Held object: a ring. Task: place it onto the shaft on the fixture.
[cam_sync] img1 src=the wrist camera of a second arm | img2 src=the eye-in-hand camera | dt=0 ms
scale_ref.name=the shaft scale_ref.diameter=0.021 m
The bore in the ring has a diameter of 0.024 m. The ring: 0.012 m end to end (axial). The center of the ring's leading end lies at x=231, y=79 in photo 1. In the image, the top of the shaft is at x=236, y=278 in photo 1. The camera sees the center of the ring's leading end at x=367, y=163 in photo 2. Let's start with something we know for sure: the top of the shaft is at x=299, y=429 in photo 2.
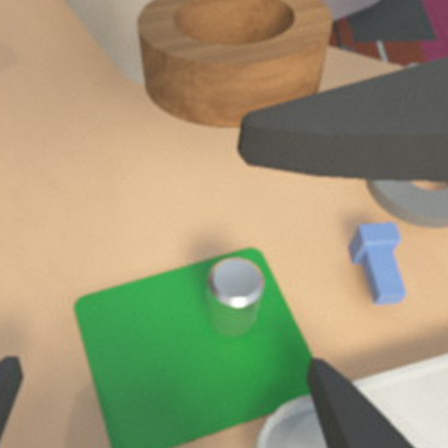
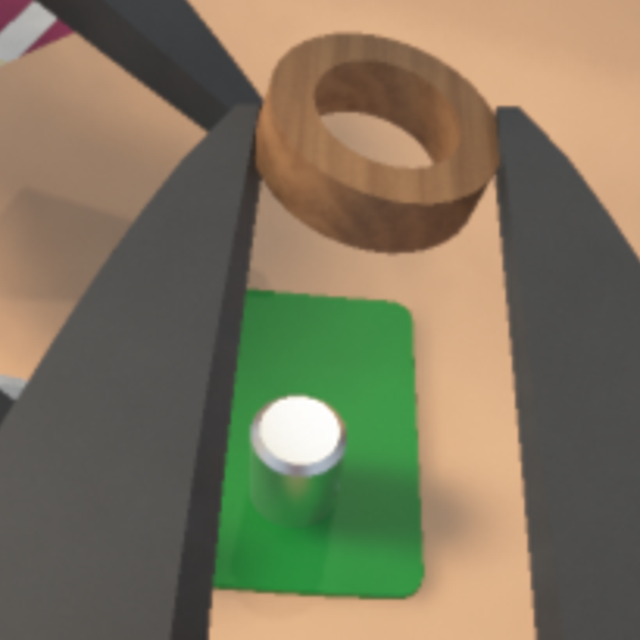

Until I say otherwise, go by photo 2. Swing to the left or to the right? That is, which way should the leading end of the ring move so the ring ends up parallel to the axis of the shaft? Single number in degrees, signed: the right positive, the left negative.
+10

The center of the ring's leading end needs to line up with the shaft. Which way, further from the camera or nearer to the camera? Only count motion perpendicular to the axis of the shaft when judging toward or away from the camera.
nearer

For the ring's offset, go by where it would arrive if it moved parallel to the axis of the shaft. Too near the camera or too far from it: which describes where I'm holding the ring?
Too far from it.

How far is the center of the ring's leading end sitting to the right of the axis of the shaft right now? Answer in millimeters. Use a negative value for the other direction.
+5.4

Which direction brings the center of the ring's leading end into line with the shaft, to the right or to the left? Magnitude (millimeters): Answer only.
left, 5.4 mm

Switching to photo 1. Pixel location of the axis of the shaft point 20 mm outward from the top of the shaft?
x=241, y=245

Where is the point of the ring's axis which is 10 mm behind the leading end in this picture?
x=233, y=26

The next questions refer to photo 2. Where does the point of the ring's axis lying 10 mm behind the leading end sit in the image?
x=385, y=119

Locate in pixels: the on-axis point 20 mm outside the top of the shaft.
x=305, y=379

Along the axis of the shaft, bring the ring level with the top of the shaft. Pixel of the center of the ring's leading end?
x=327, y=410

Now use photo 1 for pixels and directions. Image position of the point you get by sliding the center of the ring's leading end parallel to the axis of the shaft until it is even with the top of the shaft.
x=216, y=270
